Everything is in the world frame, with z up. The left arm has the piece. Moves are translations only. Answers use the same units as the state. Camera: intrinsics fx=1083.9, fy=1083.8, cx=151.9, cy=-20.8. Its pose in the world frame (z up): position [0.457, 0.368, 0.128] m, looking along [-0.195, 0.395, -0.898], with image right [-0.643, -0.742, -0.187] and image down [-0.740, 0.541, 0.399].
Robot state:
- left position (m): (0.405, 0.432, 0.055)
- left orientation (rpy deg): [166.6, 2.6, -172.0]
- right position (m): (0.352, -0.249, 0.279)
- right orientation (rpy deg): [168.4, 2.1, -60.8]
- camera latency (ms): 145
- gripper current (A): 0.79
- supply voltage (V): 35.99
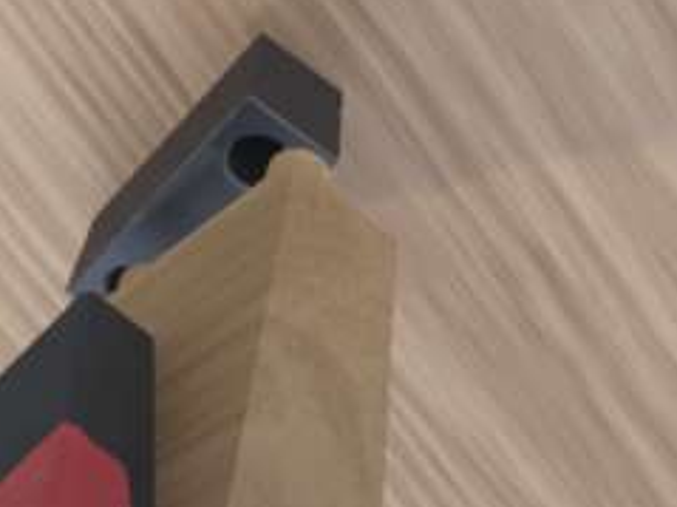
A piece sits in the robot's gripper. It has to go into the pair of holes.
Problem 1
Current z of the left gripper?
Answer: 0.055
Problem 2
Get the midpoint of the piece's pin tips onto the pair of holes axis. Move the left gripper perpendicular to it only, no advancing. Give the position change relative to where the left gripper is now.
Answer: (-0.002, 0.007, 0.000)
